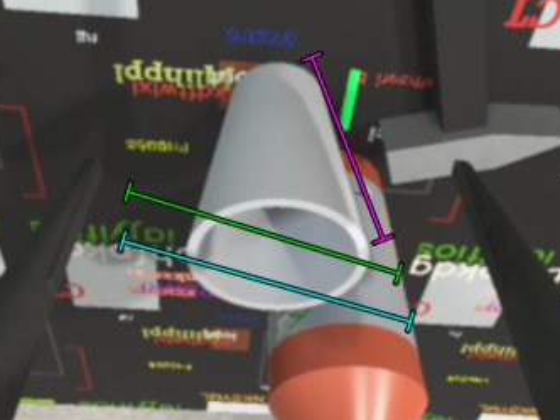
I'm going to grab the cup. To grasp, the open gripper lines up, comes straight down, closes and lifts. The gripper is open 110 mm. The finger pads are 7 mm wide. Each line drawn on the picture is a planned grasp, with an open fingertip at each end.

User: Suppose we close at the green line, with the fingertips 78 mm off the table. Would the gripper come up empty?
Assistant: No.
